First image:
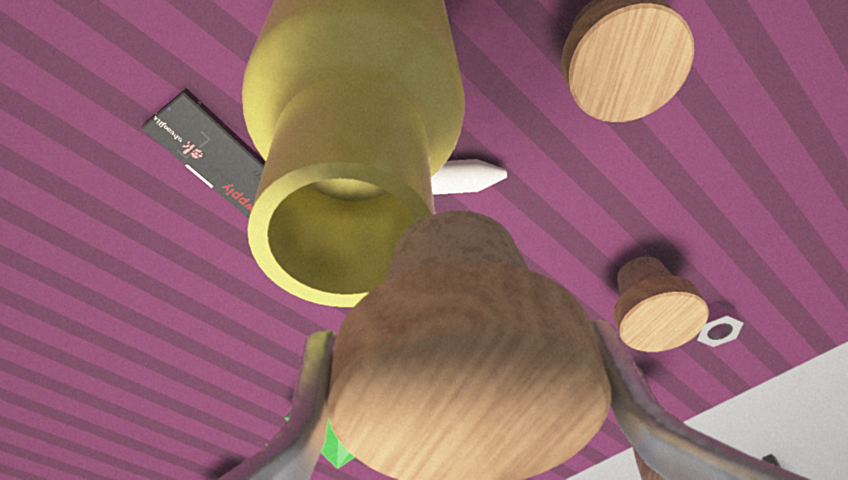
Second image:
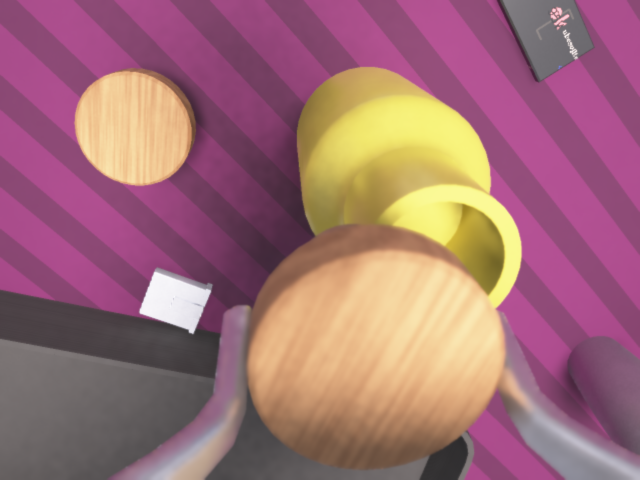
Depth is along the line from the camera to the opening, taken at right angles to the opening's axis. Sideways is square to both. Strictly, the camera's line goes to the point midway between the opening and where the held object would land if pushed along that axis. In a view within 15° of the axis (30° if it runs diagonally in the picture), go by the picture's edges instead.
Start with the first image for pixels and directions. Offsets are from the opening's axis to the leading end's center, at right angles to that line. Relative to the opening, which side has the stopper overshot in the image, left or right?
Right
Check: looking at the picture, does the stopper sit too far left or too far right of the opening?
Too far right
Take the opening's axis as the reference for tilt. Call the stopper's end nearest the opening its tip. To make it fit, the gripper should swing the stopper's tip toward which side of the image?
Left
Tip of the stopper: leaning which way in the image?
Right
